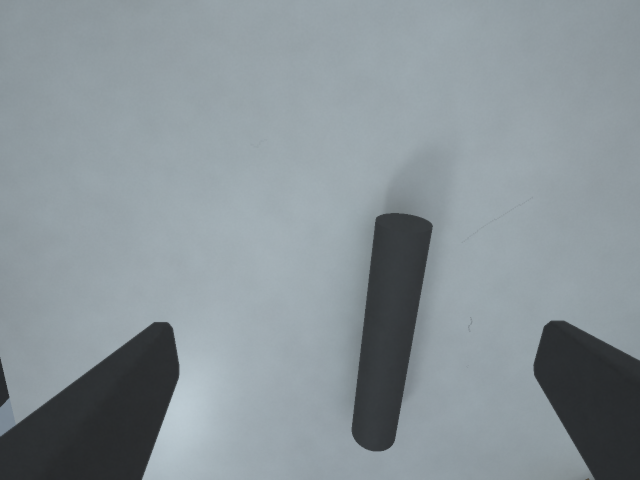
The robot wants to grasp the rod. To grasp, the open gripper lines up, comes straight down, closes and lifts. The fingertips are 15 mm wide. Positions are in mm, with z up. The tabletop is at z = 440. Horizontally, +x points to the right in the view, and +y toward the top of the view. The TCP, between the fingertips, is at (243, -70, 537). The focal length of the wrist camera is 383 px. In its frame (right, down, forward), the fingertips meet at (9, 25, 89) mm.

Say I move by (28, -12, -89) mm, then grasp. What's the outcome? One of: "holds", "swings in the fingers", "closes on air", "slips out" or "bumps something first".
holds

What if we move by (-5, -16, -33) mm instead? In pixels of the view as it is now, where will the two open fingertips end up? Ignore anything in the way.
(202, 324) and (459, 323)

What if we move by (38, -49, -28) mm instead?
(333, 409) and (573, 407)

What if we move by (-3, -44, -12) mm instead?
(199, 441) and (475, 439)
